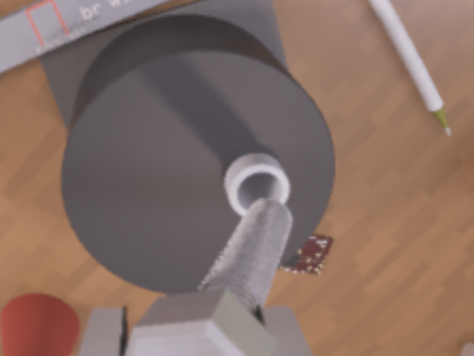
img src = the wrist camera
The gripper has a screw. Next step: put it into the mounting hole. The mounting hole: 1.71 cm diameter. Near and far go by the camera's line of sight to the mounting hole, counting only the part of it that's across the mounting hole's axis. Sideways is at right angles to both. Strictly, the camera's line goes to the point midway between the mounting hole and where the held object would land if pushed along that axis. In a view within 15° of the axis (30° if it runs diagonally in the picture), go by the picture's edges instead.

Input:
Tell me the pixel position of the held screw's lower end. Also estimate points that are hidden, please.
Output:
[269, 220]
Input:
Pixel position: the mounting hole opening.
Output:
[259, 192]
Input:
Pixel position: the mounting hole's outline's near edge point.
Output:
[251, 173]
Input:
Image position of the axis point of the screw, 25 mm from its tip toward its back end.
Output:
[257, 245]
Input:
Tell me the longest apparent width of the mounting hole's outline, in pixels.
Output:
47
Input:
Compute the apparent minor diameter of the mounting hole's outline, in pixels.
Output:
40
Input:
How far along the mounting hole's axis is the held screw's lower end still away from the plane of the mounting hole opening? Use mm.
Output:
18.9 mm
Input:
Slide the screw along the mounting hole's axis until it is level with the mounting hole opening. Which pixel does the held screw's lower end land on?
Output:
[257, 193]
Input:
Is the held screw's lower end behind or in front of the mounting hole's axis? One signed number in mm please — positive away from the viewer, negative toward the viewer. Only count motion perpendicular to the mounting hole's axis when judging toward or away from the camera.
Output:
0.0
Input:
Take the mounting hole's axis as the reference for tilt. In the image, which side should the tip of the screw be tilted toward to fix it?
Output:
Left
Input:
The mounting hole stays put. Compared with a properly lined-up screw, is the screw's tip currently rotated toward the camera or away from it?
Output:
The tip is rotated 21° away from the camera.
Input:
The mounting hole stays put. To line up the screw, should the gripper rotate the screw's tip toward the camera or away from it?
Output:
Rotate the tip 21° toward the camera.
